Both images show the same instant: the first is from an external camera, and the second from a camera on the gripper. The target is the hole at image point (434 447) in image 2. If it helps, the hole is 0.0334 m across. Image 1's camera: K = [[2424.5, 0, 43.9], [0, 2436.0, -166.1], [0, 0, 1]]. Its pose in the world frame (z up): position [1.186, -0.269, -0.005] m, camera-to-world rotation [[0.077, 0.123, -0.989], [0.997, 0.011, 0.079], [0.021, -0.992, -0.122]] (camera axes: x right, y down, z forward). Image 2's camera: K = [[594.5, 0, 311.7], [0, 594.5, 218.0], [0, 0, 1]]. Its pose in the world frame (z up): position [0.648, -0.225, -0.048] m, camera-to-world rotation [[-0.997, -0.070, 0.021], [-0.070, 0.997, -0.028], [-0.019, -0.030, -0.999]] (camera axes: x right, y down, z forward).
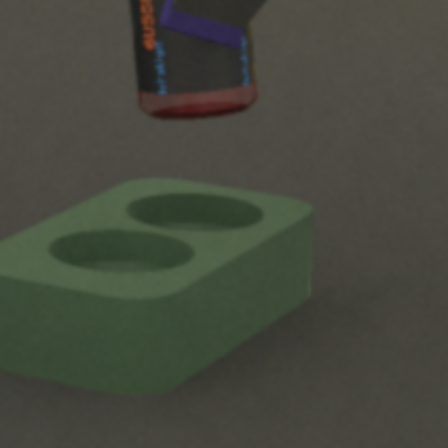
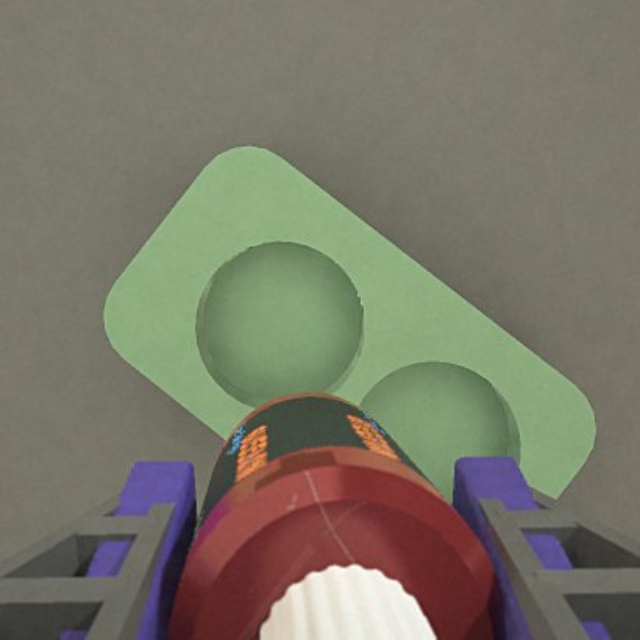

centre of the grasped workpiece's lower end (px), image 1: [199, 110]
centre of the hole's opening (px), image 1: [194, 211]
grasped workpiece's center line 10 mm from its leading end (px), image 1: [195, 67]
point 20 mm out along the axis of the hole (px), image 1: [197, 129]
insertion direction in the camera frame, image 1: [-0.02, 0.99, 0.12]
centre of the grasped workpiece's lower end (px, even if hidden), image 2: [307, 487]
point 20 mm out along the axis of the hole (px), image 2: [457, 492]
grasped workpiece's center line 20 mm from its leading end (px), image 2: [319, 544]
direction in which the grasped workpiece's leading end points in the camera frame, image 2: [-0.08, 0.13, 0.99]
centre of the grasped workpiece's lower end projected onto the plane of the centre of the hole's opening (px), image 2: [311, 421]
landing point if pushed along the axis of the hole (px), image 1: [195, 240]

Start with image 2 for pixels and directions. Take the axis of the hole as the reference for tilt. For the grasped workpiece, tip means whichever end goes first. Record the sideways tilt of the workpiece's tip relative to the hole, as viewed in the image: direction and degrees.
Left, 7°

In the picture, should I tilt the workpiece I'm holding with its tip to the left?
No

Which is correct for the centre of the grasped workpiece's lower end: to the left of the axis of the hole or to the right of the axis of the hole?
left

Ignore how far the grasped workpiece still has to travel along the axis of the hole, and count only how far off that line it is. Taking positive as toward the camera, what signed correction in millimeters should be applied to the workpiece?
-10.6 mm

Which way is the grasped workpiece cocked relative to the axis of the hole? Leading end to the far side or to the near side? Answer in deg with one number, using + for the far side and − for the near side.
4
